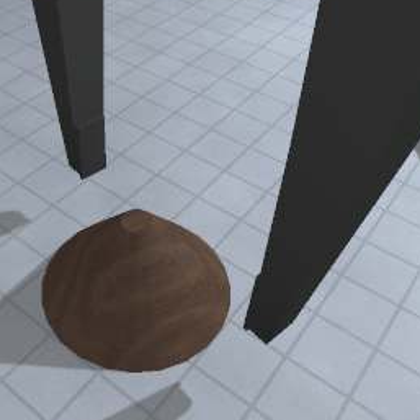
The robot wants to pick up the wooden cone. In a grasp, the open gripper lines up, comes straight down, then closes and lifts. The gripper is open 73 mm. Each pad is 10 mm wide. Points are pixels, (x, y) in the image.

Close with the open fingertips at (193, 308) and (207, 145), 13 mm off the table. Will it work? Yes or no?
No
